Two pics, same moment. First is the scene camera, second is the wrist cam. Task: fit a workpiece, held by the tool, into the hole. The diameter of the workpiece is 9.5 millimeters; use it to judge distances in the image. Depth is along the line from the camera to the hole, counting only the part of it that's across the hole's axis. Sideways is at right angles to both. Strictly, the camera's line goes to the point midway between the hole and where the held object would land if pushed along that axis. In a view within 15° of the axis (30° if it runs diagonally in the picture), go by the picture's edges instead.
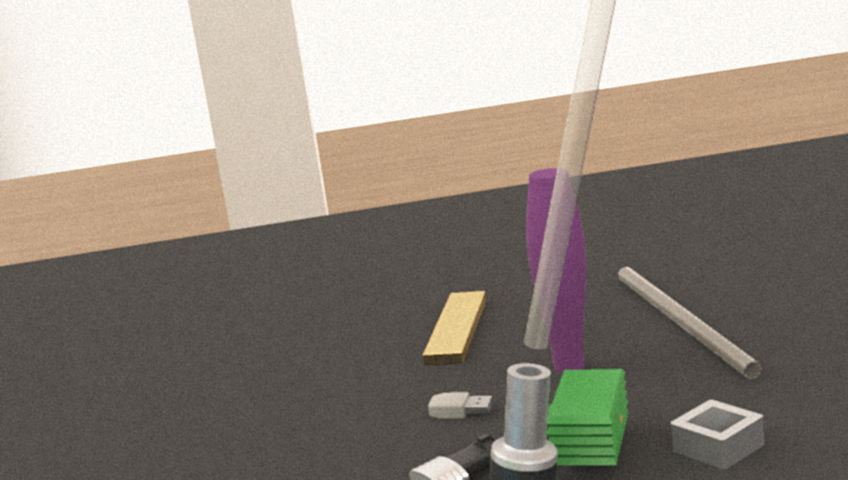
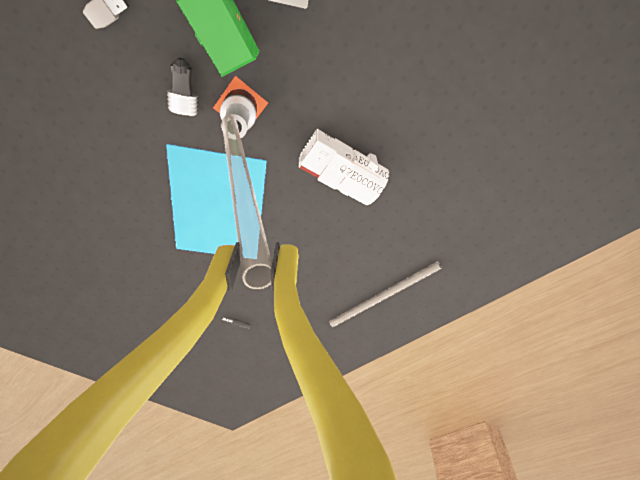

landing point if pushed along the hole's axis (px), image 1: (534, 366)
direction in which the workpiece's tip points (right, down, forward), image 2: [-0.25, -0.53, 0.81]
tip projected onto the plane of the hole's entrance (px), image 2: (230, 118)
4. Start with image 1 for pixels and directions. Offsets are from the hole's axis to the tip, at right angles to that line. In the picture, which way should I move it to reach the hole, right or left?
left
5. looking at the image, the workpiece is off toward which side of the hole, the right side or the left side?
the right side
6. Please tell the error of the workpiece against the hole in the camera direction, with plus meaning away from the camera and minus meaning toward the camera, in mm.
+6.1 mm
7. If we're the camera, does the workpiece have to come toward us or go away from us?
toward us
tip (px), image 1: (535, 344)
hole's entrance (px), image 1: (529, 371)
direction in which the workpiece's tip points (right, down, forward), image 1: [-0.14, 0.92, 0.36]
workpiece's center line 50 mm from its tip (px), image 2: (233, 146)
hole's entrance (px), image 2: (234, 127)
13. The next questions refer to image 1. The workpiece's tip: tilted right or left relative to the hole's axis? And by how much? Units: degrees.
left, 7°
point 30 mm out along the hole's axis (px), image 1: (533, 301)
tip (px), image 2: (229, 122)
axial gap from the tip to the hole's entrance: 9.8 mm
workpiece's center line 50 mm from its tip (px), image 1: (557, 231)
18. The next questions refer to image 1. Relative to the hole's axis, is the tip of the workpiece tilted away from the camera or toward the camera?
away
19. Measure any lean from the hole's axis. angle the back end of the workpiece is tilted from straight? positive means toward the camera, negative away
+5°
